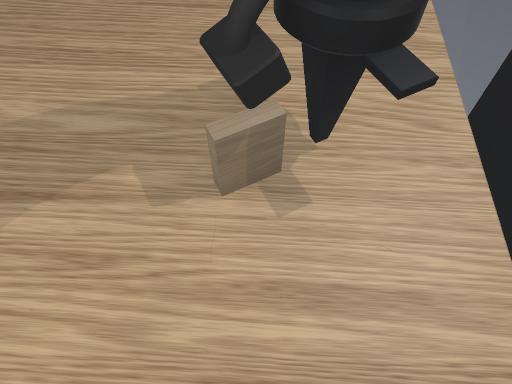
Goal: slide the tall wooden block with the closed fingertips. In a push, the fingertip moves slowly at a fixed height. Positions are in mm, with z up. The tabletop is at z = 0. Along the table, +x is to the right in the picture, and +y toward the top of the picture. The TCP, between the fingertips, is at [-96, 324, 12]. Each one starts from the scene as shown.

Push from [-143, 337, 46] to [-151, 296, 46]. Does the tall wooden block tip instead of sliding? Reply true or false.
true

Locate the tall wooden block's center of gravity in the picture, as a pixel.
[247, 150]

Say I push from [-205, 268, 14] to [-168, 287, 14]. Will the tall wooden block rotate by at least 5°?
No

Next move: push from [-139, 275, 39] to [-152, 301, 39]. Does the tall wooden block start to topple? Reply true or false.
true

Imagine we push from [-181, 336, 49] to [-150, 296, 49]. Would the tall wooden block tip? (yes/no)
yes

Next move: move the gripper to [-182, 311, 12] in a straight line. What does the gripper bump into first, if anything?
The tall wooden block

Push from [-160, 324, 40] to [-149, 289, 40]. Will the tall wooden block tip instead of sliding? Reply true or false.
true
